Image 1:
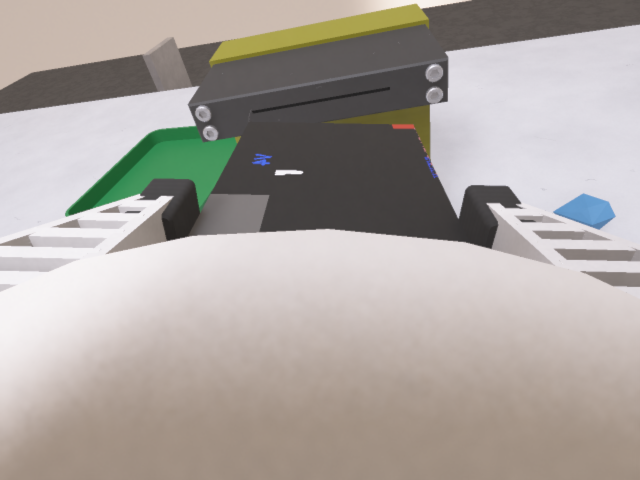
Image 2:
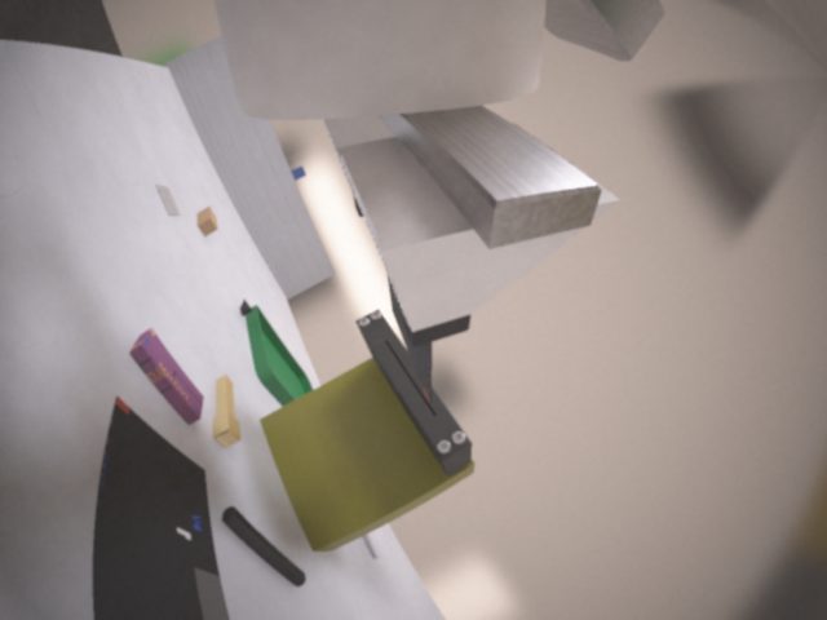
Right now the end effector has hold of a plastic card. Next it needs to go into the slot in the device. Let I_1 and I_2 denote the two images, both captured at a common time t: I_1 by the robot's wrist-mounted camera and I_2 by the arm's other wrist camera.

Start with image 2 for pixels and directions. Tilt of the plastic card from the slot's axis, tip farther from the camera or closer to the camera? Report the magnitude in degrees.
1 deg closer
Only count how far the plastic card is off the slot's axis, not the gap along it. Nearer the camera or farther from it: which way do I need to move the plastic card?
Farther from it.
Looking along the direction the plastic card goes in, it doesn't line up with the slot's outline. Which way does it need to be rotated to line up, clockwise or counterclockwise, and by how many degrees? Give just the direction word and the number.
counterclockwise 11
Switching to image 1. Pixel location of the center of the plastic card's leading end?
[330, 124]
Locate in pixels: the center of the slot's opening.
[319, 100]
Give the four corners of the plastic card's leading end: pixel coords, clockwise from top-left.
[253, 121], [408, 124], [408, 127], [253, 124]
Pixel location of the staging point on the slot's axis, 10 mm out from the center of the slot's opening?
[319, 111]
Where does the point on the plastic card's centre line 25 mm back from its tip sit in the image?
[330, 153]
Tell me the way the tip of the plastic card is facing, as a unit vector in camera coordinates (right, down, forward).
[0.03, -0.56, 0.83]
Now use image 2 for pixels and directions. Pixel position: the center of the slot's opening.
[409, 376]
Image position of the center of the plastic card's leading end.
[409, 353]
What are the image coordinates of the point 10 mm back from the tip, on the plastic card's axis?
[408, 341]
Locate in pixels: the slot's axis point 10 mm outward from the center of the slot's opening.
[406, 367]
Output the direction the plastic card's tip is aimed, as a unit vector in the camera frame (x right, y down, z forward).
[0.04, 0.64, 0.77]
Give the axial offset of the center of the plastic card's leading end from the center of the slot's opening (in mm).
28.7
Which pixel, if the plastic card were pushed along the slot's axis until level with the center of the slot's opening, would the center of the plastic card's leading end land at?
[417, 380]
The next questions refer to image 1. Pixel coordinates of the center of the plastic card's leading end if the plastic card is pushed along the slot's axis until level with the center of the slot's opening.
[330, 91]
